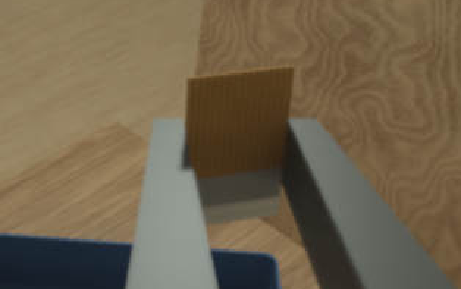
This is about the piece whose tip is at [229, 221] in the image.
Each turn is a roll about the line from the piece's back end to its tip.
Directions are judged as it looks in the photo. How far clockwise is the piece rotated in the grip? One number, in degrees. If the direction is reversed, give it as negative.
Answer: -16
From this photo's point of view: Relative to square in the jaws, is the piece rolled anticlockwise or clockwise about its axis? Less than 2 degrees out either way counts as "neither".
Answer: anticlockwise
